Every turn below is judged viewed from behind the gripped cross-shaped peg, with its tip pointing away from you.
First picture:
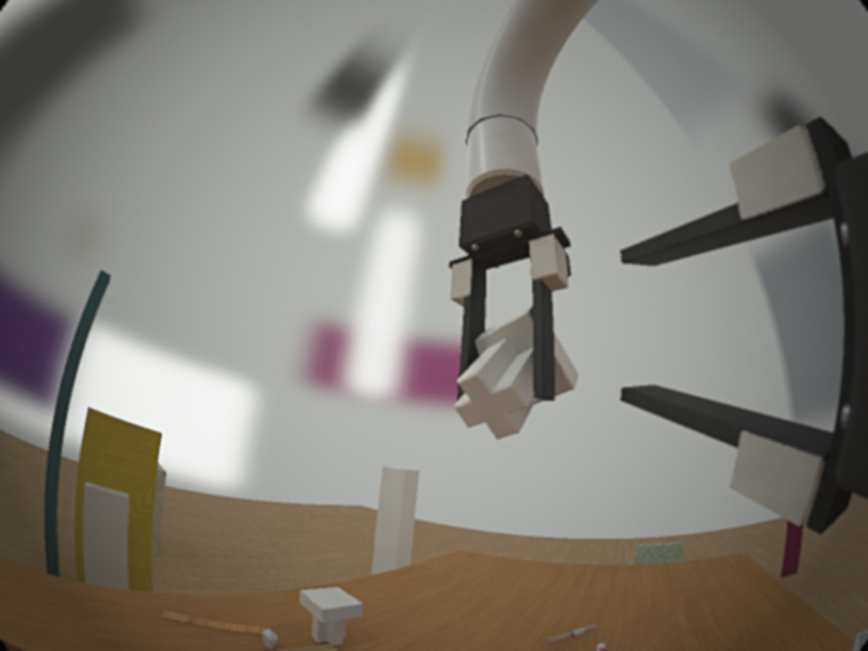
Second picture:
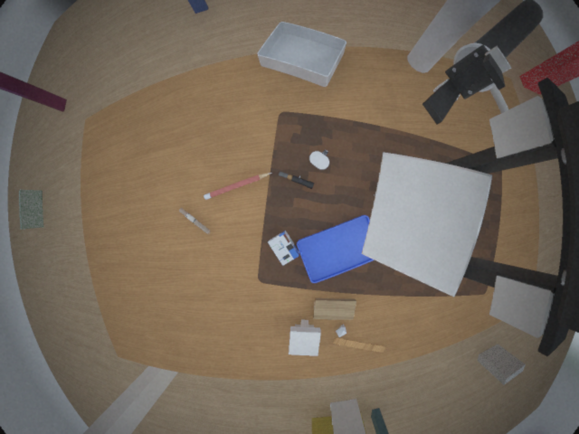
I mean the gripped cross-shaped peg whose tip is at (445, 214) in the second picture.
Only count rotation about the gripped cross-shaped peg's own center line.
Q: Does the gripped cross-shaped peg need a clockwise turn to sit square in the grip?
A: no
